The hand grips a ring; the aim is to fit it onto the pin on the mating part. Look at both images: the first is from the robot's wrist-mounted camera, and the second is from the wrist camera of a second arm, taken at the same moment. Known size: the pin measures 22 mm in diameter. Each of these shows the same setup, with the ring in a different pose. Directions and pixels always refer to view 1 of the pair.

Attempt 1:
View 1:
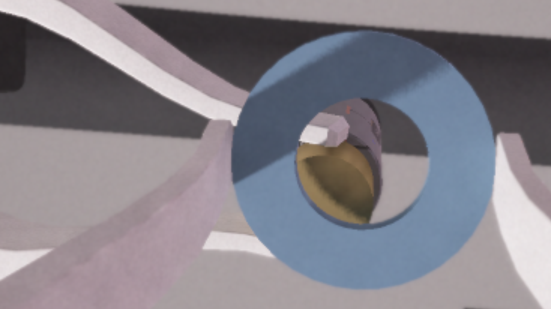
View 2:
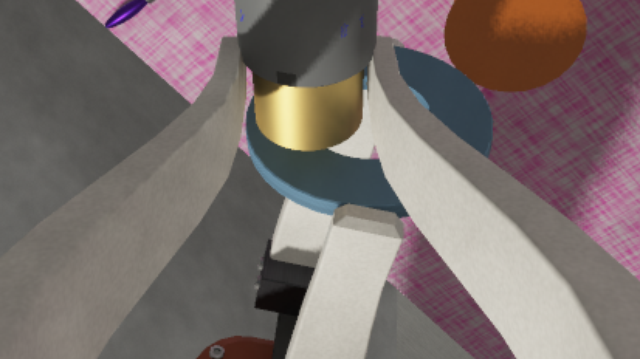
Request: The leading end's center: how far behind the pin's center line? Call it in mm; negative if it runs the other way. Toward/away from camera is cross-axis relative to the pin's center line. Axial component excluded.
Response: -13

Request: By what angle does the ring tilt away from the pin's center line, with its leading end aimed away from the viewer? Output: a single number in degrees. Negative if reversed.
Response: 0.8

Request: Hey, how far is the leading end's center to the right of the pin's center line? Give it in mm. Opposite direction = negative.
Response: 7
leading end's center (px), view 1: (362, 160)
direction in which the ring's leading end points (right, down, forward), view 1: [0.06, -0.20, 0.98]

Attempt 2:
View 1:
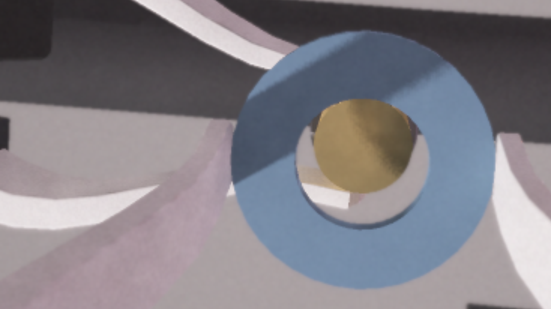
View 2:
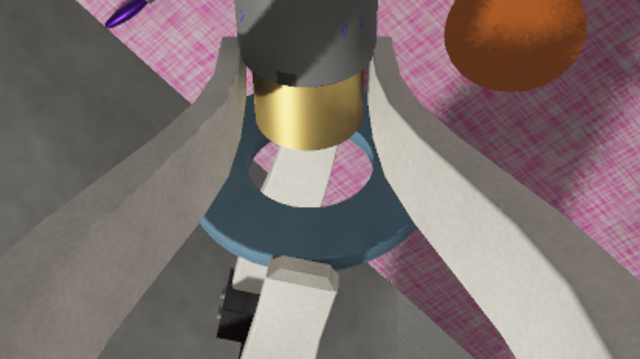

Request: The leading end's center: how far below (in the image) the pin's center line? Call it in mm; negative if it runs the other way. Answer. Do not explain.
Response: 0

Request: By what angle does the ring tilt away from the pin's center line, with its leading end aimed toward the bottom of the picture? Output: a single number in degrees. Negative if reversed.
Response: 0.0

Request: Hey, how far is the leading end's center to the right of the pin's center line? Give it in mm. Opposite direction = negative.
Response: 0
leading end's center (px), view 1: (362, 160)
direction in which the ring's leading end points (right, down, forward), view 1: [0.05, -0.21, 0.98]

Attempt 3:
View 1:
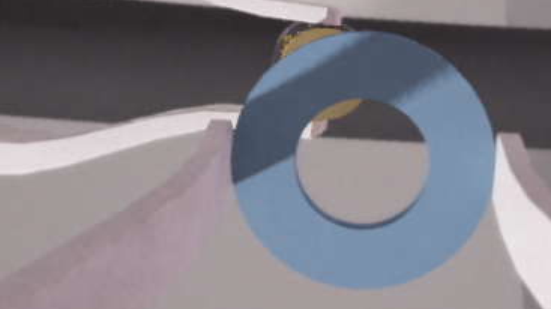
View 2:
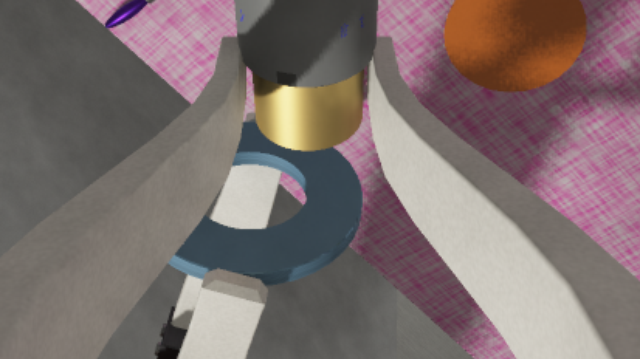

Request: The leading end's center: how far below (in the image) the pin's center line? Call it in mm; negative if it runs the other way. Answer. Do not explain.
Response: 15

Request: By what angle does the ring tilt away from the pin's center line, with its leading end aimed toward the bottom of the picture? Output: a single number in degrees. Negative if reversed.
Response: -3.6

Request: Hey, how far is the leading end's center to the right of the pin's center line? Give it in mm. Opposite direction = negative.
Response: 6
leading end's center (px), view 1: (362, 160)
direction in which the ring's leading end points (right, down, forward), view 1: [0.05, -0.21, 0.98]

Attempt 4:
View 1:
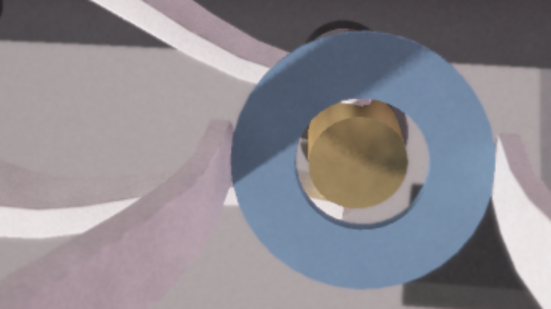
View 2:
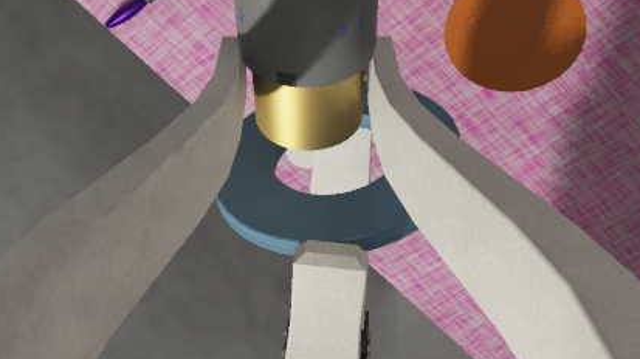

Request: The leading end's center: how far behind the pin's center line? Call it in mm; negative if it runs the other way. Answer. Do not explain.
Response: -5

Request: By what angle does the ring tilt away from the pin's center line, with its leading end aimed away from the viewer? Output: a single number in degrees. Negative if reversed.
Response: 9.6

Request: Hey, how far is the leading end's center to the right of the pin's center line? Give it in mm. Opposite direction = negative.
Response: 1
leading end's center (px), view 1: (362, 160)
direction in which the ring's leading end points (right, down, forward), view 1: [0.05, -0.21, 0.98]

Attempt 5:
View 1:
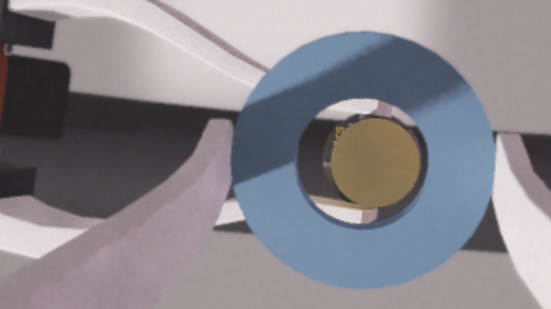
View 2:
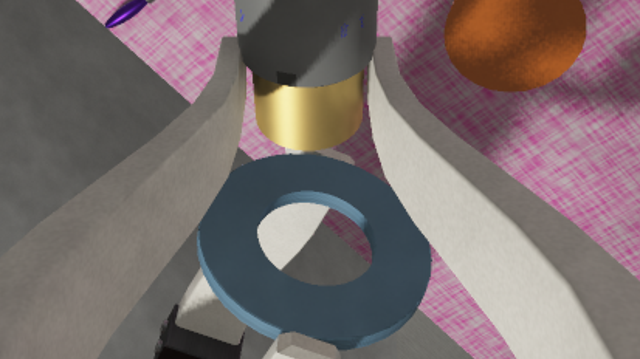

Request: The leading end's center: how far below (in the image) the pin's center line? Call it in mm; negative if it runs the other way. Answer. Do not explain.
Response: -2

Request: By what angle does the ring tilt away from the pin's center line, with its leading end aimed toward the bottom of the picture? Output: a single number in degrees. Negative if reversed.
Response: -11.9

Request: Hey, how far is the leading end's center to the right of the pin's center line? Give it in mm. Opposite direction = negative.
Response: -4
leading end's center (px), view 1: (362, 160)
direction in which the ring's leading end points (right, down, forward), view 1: [0.05, -0.21, 0.98]

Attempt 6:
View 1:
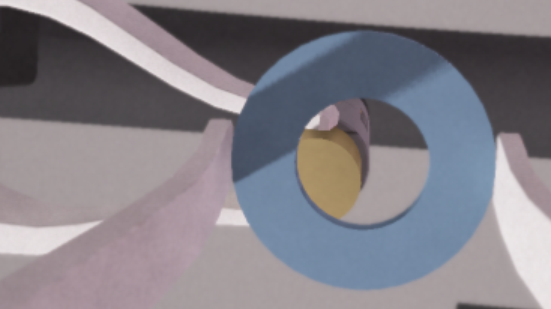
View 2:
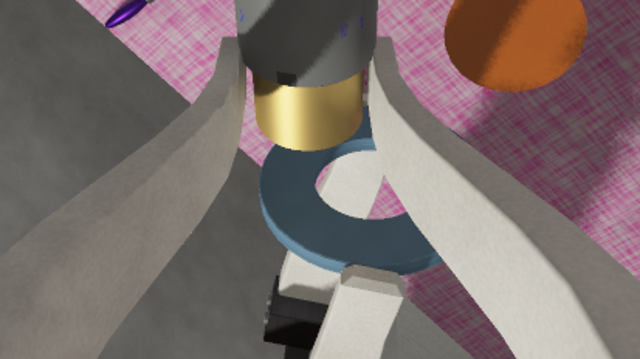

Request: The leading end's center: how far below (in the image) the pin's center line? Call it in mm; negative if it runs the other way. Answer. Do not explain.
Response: -13

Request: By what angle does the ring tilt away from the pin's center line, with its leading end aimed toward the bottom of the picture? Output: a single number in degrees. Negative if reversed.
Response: 1.5

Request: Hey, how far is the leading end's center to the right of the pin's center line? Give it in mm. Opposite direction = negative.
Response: 11
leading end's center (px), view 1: (362, 160)
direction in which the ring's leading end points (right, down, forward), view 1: [0.07, -0.19, 0.98]
